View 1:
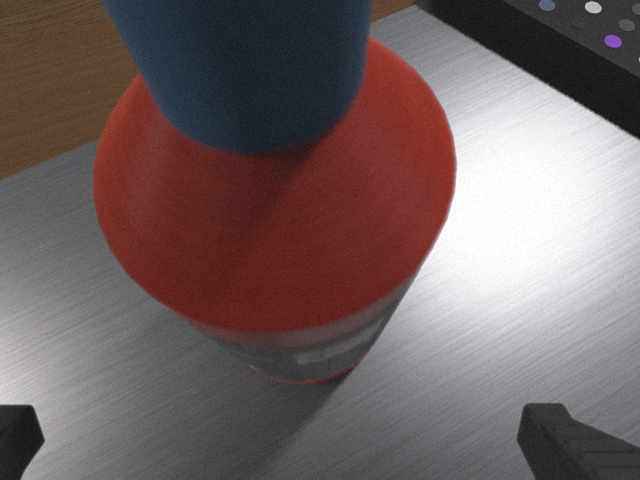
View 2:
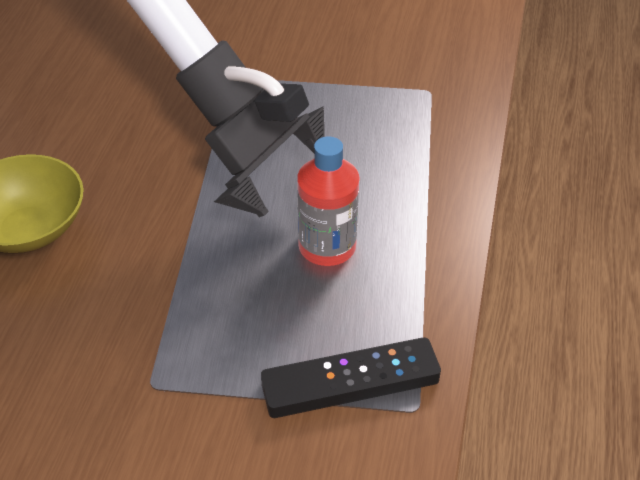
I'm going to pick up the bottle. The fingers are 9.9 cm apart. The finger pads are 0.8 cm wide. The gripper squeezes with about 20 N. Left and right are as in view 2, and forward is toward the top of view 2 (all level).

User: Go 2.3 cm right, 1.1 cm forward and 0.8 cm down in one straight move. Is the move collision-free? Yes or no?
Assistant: Yes
